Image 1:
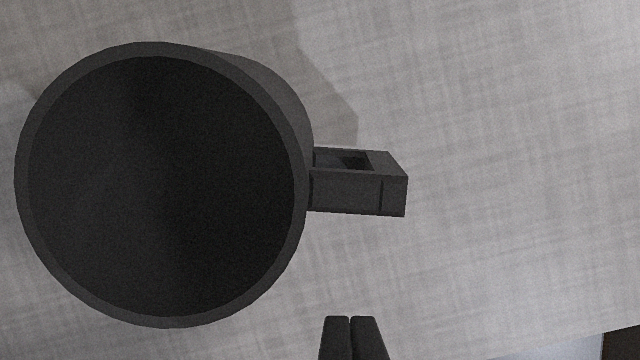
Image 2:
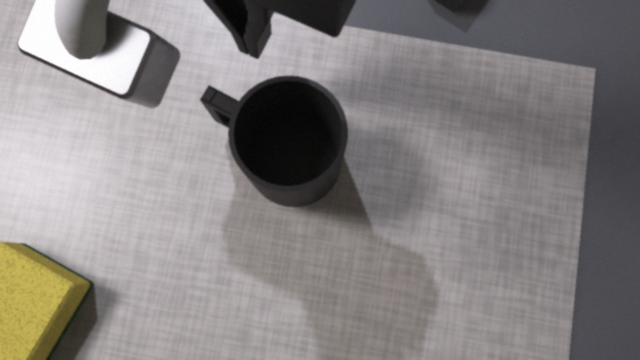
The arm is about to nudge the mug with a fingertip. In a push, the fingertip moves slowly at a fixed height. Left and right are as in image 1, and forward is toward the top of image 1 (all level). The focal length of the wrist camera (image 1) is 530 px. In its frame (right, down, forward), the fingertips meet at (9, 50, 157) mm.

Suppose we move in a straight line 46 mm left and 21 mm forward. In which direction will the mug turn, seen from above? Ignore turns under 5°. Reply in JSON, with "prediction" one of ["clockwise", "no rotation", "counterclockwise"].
{"prediction": "clockwise"}

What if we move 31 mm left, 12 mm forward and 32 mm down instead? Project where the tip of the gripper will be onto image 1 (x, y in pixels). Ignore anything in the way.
(258, 271)

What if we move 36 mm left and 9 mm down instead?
(233, 335)

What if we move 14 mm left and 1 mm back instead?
(302, 354)
